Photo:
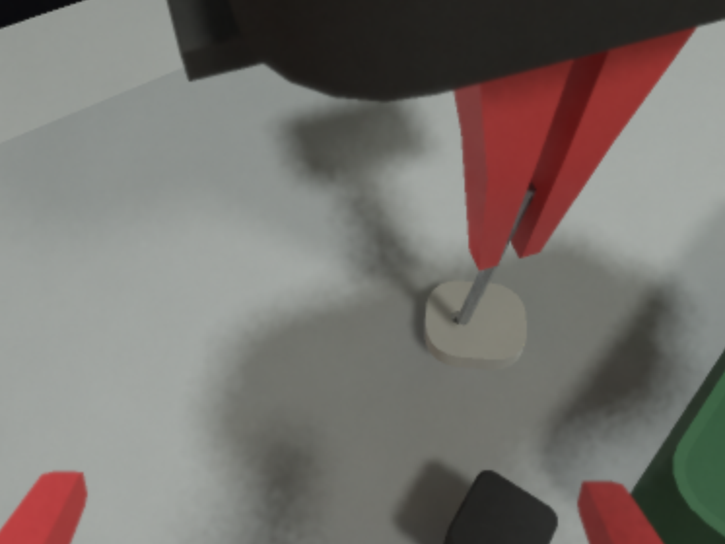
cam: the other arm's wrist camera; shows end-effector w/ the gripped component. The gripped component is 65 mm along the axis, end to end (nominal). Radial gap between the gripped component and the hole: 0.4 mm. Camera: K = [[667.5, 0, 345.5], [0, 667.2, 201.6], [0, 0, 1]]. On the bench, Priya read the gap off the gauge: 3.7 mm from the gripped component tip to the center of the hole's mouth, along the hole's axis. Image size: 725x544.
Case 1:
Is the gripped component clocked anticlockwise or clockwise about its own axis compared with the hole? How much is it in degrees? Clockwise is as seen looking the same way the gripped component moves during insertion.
Hard to tell from this view: somewhere between 12° anticlockwise and 54° anticlockwise. I'd look again from closer, or from another side.
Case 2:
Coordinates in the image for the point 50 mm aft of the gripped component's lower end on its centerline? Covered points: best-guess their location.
(510, 224)
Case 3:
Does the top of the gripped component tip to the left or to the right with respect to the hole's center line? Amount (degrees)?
right, 8°
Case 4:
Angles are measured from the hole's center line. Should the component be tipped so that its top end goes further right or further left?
left
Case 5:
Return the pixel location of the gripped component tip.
(462, 320)
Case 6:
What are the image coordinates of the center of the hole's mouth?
(457, 317)
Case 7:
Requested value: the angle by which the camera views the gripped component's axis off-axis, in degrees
33°
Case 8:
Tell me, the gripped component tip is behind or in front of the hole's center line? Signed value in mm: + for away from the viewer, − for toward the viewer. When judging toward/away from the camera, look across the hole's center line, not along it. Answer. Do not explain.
-2.9
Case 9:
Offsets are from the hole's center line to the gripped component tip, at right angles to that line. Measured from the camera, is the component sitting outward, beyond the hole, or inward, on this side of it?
Inward
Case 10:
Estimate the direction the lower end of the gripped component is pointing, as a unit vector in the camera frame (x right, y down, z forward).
[-0.11, 0.62, 0.78]
